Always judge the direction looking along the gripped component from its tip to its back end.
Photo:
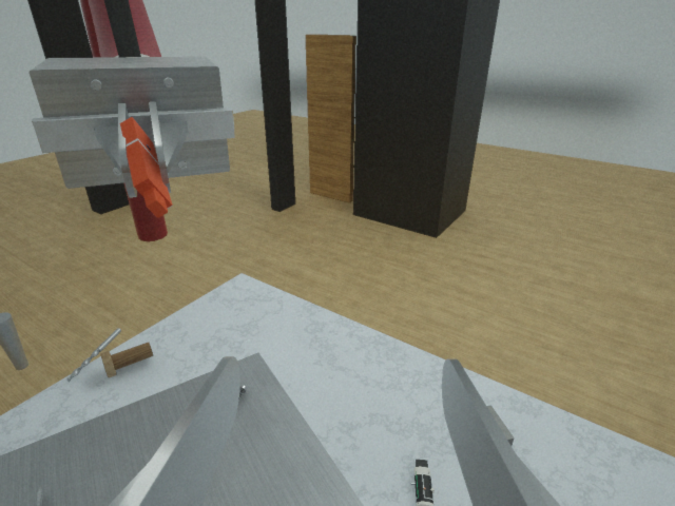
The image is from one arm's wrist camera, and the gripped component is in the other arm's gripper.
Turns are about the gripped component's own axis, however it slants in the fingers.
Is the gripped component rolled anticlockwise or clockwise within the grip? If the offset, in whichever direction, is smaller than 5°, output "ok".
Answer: Anticlockwise
